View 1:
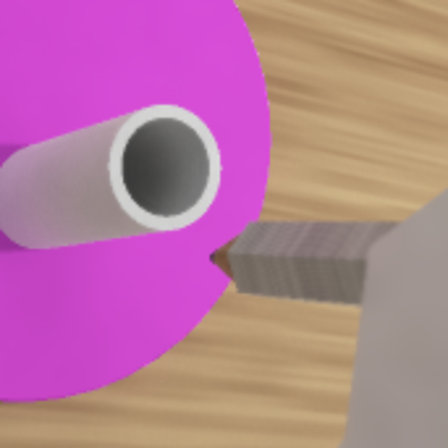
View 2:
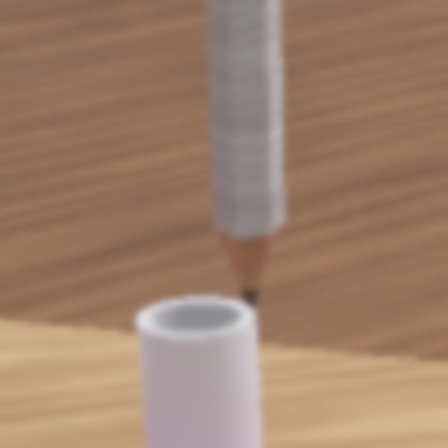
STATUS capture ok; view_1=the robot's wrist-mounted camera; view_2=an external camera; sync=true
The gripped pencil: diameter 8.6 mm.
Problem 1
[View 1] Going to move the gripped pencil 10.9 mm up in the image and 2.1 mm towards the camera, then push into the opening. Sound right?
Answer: Not yet. Swing the gripped pencil's back end 4° up in the image, pivoting on its leading end. Then make that move, and push it straight in.
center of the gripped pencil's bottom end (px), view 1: [212, 257]
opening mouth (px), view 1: [166, 166]
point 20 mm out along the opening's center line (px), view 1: [254, 145]
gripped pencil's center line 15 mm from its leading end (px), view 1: [283, 260]
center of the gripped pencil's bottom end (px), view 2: [250, 306]
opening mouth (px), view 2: [196, 317]
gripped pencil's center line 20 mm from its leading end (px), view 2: [246, 149]
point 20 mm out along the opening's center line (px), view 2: [187, 161]
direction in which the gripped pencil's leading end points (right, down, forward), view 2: [-0.04, 0.90, 0.44]
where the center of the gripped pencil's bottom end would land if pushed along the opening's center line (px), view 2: [252, 339]
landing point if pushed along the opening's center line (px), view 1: [194, 259]
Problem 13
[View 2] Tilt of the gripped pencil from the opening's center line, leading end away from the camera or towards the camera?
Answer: away
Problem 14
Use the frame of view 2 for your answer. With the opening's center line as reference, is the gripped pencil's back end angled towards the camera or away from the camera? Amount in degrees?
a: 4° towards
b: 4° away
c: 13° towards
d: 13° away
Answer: a
